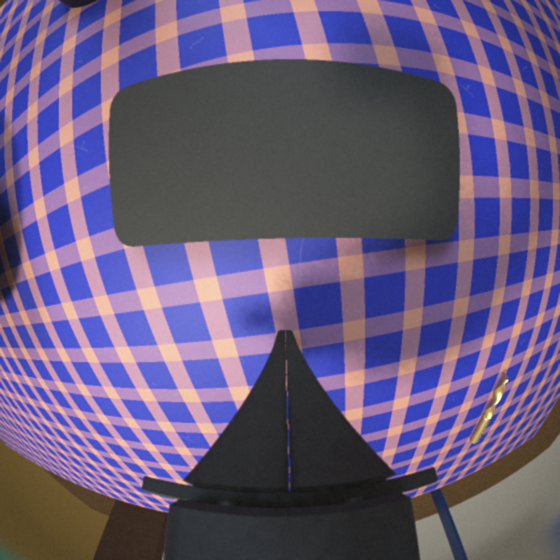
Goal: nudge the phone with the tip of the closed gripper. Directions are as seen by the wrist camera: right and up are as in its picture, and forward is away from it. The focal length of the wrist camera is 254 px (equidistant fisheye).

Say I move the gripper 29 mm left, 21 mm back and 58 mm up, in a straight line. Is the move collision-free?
No.
